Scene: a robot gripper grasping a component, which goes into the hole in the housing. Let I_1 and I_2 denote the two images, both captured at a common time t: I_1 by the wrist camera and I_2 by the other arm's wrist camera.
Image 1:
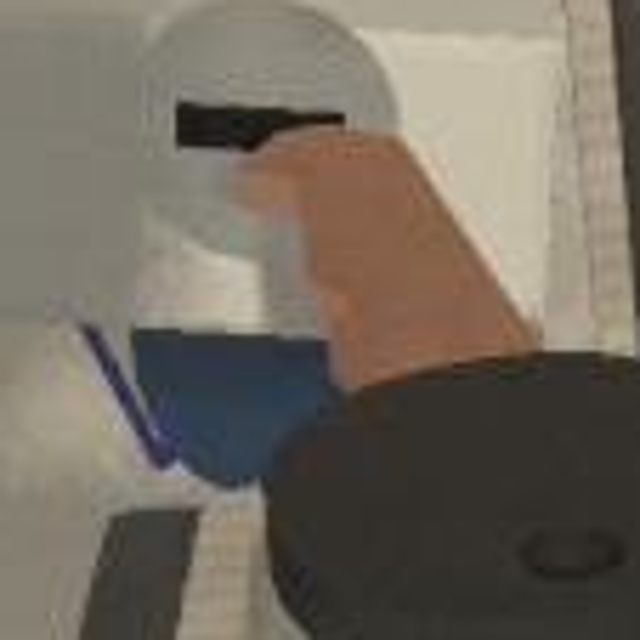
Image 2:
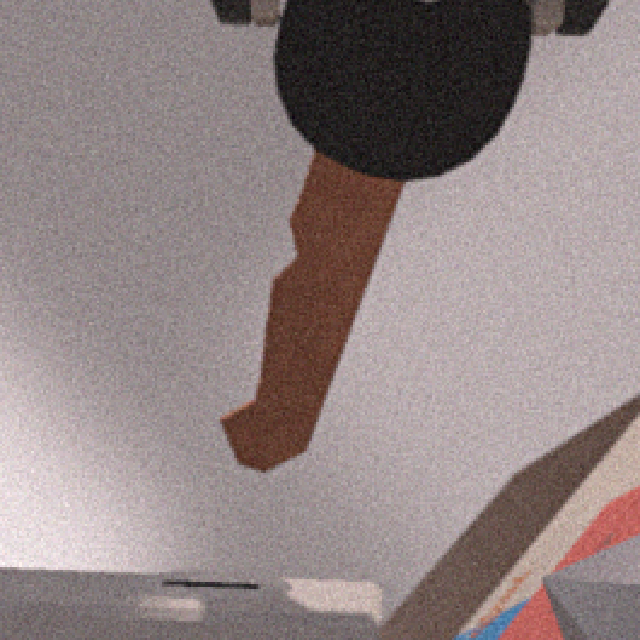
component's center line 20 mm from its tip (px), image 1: (417, 330)
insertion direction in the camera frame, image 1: [0.03, -0.33, 0.94]

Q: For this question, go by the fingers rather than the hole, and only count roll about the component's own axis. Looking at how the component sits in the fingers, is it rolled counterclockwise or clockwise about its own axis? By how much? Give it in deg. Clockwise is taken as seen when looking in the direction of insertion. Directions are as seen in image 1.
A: 2 degrees counterclockwise
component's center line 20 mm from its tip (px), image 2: (331, 243)

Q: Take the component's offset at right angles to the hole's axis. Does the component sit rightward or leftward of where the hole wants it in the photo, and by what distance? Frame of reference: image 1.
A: Rightward, 2 mm
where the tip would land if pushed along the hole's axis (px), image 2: (248, 580)
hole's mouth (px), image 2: (210, 585)
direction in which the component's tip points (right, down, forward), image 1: [-0.28, -0.37, 0.88]
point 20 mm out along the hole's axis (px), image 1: (218, 280)
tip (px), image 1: (305, 147)

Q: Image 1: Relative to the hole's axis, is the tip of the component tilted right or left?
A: left

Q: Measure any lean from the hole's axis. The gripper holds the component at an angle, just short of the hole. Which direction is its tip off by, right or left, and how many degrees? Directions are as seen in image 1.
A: Left, 19 degrees
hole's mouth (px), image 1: (260, 129)

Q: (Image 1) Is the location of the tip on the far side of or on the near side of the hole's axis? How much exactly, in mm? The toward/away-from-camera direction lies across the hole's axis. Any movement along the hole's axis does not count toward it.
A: 3 mm to the near side

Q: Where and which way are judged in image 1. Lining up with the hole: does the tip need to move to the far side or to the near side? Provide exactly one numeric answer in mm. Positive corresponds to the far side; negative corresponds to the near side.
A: 3
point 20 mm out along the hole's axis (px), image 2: (215, 350)
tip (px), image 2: (250, 466)

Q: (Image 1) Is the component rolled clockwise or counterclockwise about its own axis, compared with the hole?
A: counterclockwise

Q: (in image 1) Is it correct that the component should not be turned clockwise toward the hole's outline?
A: No
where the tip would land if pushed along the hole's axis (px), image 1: (321, 78)

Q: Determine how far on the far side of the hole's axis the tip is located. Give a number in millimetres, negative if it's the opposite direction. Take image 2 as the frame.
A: 3

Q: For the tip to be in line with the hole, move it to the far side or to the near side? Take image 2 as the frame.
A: near side

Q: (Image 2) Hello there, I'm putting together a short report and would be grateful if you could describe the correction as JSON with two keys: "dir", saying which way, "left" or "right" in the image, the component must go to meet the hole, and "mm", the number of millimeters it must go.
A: {"dir": "left", "mm": 3}

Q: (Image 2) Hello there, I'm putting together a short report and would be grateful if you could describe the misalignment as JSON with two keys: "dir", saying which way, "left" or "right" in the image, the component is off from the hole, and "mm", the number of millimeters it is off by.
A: {"dir": "right", "mm": 3}
